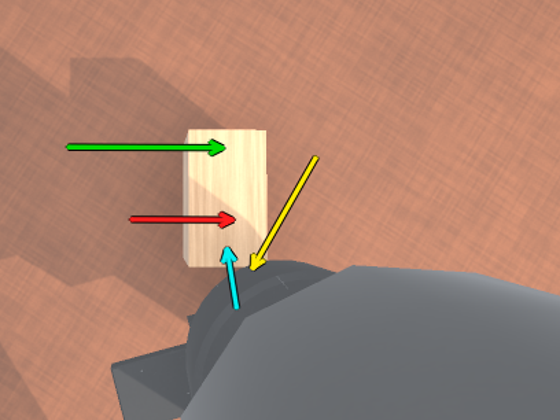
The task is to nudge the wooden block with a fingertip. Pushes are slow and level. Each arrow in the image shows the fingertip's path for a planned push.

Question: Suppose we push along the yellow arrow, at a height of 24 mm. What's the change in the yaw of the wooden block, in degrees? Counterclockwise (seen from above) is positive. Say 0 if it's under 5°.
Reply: -22
